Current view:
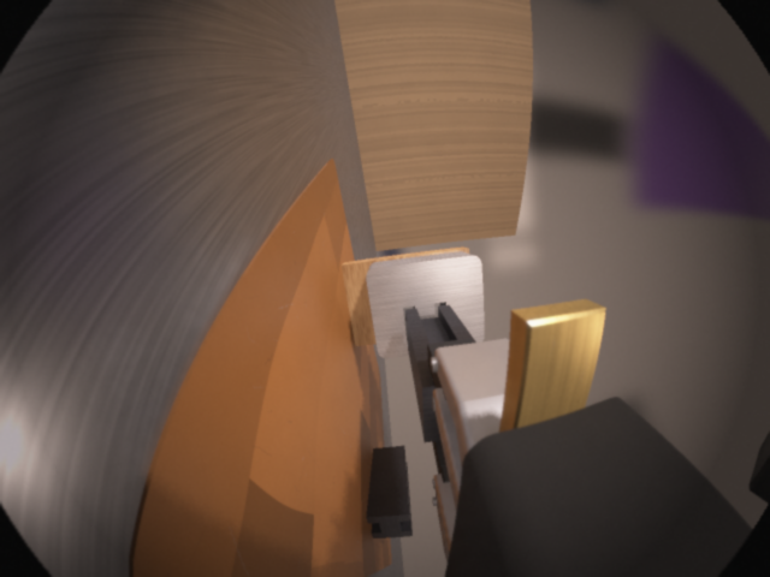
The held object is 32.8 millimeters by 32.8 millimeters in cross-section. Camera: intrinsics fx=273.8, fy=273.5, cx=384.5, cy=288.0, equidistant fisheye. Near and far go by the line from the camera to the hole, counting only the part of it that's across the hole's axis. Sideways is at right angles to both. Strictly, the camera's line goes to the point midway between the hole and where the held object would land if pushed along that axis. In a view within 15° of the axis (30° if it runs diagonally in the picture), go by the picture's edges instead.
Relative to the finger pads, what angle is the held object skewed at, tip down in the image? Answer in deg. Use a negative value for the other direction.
-2
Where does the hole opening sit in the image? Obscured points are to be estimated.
(426, 325)
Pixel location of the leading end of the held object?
(428, 328)
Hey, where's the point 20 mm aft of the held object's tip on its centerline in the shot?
(432, 339)
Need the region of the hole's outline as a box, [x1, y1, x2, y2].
[403, 302, 448, 346]
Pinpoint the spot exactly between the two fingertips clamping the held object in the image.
(450, 390)
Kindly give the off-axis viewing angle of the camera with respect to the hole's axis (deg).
22°
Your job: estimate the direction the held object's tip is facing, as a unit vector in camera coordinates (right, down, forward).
[-0.01, -0.25, 0.97]
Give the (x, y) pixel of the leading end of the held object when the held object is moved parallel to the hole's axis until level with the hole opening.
(426, 323)
